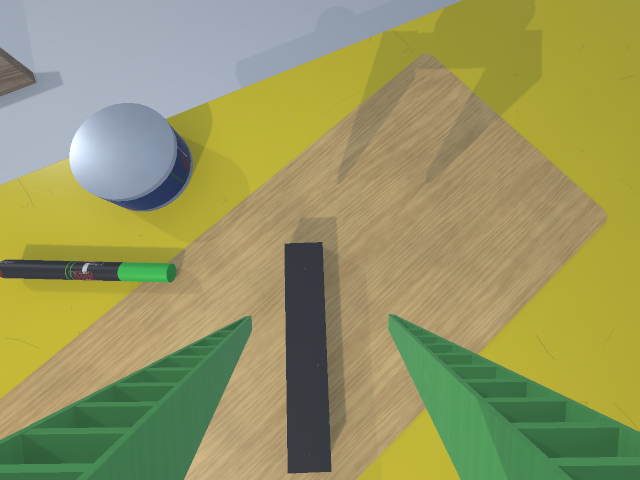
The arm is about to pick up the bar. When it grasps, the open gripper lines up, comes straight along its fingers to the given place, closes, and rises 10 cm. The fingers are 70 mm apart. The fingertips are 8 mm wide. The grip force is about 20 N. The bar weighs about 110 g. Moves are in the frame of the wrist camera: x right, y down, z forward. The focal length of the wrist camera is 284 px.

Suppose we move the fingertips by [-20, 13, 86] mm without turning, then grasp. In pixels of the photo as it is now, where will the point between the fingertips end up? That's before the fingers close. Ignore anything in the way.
[295, 308]

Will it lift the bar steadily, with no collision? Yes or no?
Yes

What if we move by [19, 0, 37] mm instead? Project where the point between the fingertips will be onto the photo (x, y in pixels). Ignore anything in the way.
[350, 305]

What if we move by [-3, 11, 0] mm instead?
[313, 343]

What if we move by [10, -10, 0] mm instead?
[339, 302]
